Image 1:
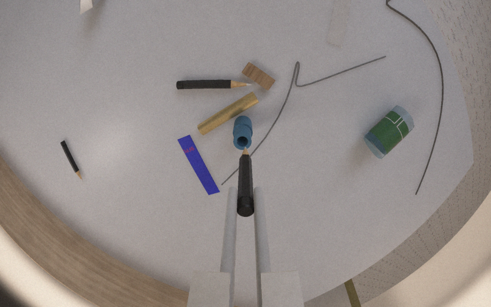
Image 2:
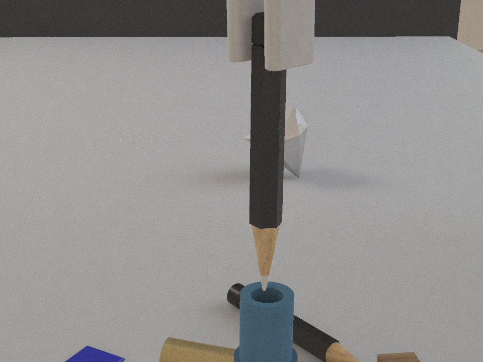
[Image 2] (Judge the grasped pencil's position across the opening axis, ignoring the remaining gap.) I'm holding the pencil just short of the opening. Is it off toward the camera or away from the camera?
It's off toward the camera.

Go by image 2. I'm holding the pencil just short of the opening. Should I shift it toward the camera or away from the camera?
I should shift it away from the camera.

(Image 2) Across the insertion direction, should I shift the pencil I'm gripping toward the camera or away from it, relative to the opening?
I should shift it away from the camera.

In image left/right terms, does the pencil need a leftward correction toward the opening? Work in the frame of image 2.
No
